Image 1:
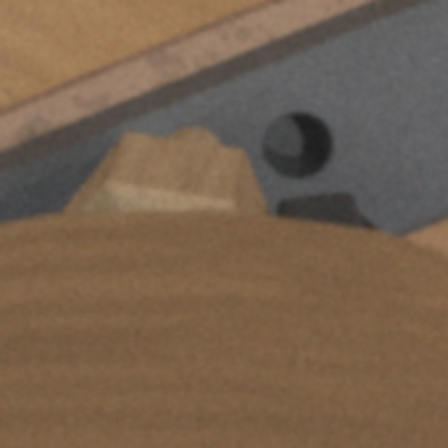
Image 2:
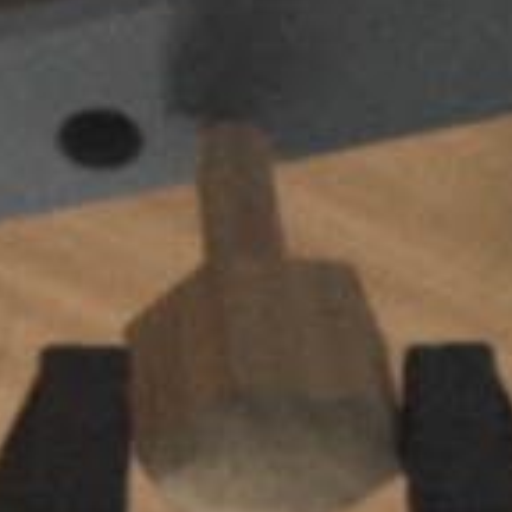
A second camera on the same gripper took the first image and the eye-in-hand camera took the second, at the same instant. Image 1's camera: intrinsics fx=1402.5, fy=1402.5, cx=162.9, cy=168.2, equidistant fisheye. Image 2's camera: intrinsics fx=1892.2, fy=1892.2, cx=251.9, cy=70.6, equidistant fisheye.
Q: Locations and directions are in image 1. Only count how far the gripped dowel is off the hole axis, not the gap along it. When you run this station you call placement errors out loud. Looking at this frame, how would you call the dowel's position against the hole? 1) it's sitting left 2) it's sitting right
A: 1
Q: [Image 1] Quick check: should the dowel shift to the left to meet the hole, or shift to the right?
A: It should shift to the right.
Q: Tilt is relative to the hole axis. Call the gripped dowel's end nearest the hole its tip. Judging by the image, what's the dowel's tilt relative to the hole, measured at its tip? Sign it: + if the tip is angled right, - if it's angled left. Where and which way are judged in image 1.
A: 6.4°
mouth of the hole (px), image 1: (297, 147)
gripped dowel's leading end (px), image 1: (193, 156)
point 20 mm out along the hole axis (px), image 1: (316, 215)
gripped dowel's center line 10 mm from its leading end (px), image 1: (184, 190)
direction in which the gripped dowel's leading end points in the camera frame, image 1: [0.11, -0.35, 0.93]
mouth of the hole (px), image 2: (100, 141)
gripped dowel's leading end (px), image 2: (229, 147)
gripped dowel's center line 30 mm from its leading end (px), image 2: (269, 423)
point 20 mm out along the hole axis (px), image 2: (86, 317)
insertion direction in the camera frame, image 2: [0.00, -0.69, 0.73]
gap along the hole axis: 0.5 mm
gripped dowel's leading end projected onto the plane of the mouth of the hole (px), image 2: (229, 143)
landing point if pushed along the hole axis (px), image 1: (193, 155)
